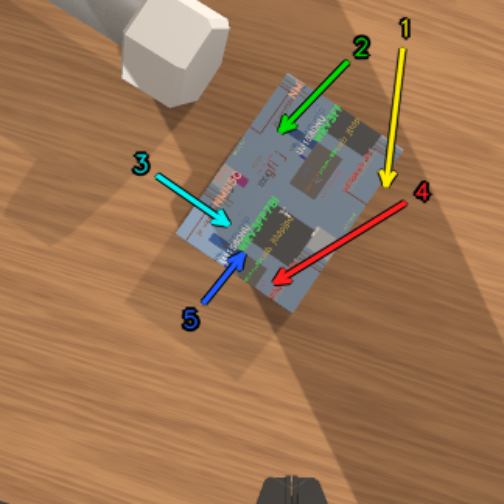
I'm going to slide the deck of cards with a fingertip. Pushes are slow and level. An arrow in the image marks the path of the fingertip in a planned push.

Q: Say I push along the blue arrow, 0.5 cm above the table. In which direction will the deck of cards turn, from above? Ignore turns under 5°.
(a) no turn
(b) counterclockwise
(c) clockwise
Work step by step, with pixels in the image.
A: The push goes from (204, 302) to (242, 254).
In the image, it goes mostly up.
The center of mass is at (289, 195).
The push's line passes through the center of mass.
Pushing up, through the center of mass, slides it with almost no turn.
Answer: a
